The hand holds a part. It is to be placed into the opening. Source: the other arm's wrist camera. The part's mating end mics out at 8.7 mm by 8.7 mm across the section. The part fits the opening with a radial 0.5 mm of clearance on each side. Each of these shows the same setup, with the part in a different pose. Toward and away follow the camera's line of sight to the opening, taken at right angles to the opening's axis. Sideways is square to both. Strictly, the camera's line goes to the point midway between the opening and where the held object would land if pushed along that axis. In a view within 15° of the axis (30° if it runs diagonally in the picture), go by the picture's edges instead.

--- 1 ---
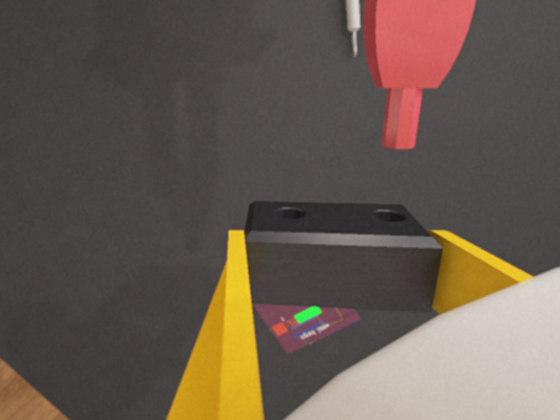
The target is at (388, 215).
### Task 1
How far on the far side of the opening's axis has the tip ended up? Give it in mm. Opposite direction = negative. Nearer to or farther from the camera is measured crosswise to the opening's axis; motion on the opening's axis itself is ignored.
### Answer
0.0

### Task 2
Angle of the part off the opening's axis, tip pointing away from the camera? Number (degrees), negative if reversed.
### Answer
0
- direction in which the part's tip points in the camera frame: [0.01, 0.95, 0.32]

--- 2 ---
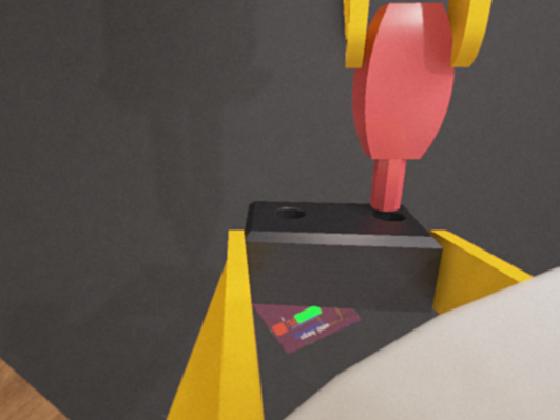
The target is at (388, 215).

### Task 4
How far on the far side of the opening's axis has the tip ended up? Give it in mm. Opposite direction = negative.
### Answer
4.7

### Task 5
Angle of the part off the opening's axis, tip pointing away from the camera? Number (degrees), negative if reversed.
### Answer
0
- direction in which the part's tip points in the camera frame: [0.01, 0.95, 0.32]

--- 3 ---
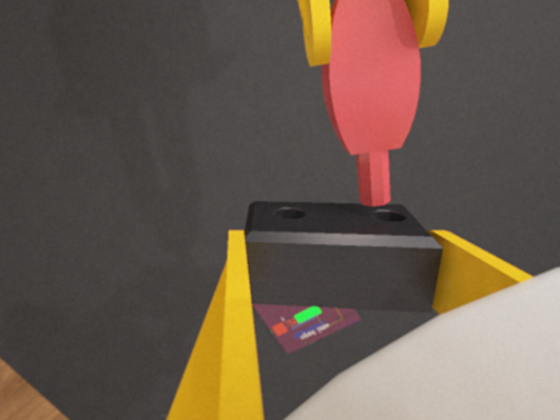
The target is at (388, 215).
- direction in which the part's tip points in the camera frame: [0.16, 0.94, 0.29]

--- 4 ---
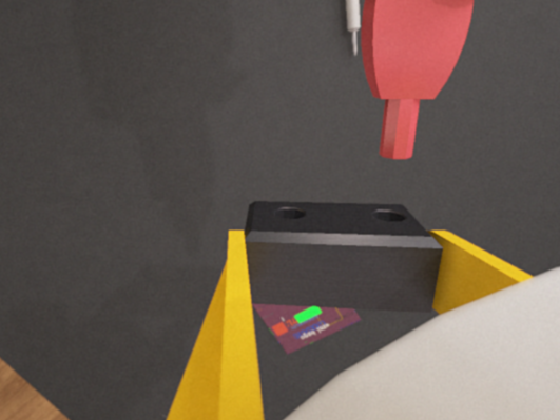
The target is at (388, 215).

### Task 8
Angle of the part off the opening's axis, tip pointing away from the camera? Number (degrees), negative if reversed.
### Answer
0
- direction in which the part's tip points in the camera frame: [0.01, 0.95, 0.32]

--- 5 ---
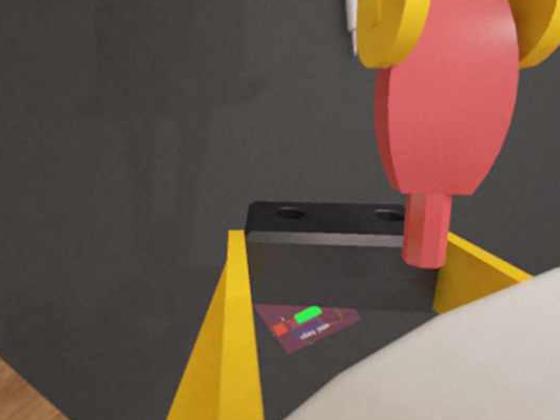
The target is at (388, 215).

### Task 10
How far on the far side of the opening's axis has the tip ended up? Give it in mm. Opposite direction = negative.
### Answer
-33.3

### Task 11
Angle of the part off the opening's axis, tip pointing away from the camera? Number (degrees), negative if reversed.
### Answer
-7
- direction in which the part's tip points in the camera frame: [0.01, 0.98, 0.19]

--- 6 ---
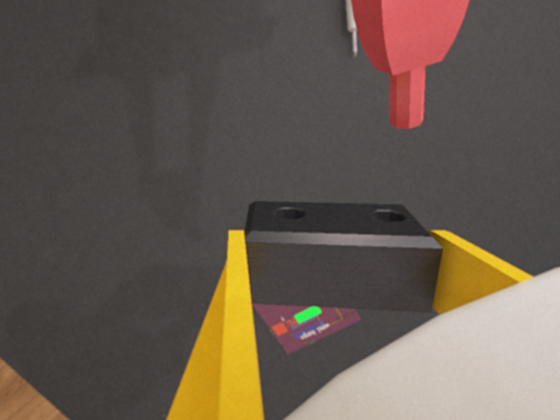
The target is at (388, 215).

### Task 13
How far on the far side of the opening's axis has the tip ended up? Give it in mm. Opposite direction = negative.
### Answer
1.9

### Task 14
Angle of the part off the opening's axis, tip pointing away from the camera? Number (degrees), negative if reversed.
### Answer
18
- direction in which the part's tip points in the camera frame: [0.22, 0.82, 0.53]

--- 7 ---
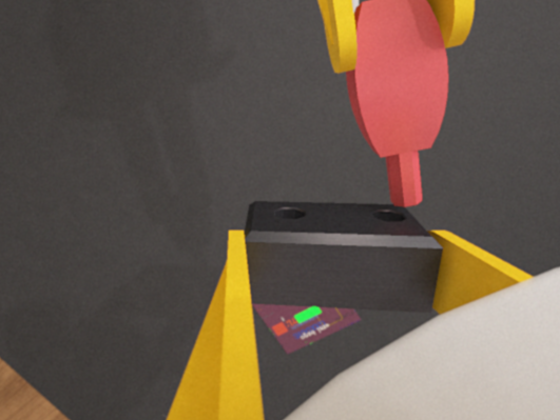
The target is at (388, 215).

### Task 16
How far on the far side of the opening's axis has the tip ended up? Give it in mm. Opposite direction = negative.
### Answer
3.2
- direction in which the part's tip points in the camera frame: [0.23, 0.93, 0.29]

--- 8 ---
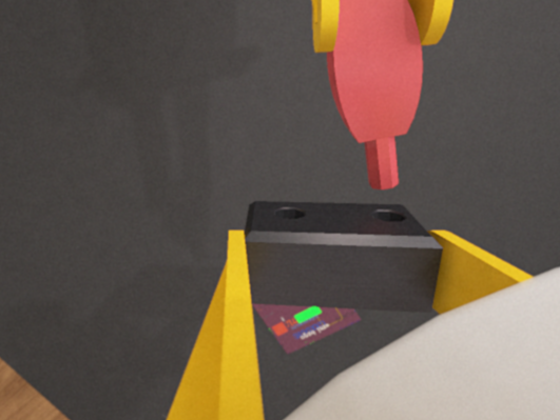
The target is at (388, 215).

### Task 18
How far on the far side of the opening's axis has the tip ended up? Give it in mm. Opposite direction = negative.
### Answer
8.6

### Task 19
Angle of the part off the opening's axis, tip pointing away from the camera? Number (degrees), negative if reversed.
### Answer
7
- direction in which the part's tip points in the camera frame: [0.23, 0.91, 0.34]
